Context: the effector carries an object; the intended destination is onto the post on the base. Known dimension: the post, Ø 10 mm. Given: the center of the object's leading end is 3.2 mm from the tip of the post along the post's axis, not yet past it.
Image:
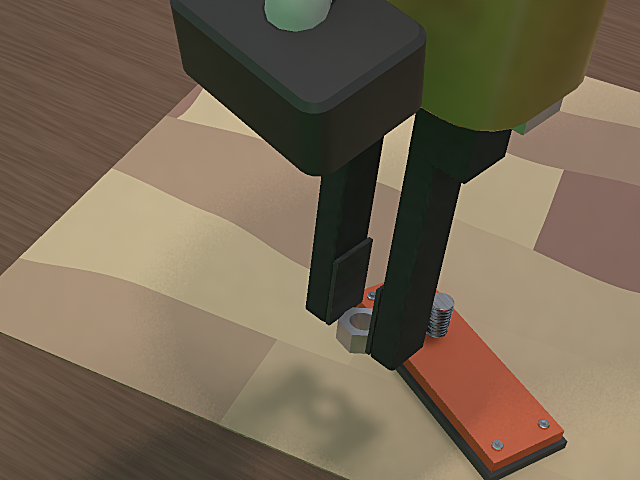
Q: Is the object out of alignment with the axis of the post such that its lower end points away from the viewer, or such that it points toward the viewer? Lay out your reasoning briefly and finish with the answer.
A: If it were straight, the object would be seen about 44° from end-on
It's seen about 52° from end-on
Its top leans 52 - 44 = 8° away from the viewer, so its lower end points toward the viewer
Final answer: toward

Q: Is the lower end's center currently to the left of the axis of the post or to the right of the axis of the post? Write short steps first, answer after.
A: Lower end at (361, 340), post at (442, 300)
Gap along the axis ≈ 3.2 mm
Pushed straight on, it lands at (359, 346)
Its miss has a component of 70.9 px to the left
Scale that way ≈ 2.69 px/mm
Offset = 70.9 / 2.69 = 26.4 mm
Final answer: left

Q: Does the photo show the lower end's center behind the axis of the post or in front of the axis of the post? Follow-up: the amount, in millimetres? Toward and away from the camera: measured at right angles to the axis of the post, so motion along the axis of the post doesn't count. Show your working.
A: Lower end at (361, 340), post at (442, 300)
Gap along the axis ≈ 3.2 mm
Pushed straight on, it lands at (359, 346)
Its miss has a component of 61.6 px toward the viewer
Scale that way ≈ 1.89 px/mm
Offset = 61.6 / 1.89 = 32.6 mm
Final answer: in front, 32.6 mm

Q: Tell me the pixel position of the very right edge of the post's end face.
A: (454, 303)

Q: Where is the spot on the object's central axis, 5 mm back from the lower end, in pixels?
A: (362, 329)

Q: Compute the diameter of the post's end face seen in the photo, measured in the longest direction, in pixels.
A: 25 px

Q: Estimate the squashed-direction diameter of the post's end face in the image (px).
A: 17 px

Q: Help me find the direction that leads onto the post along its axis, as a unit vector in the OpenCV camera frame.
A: [-0.09, 0.75, 0.66]

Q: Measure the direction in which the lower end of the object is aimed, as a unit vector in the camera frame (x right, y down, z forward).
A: [-0.09, 0.83, 0.54]

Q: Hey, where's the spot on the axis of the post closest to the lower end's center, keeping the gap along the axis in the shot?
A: (443, 295)
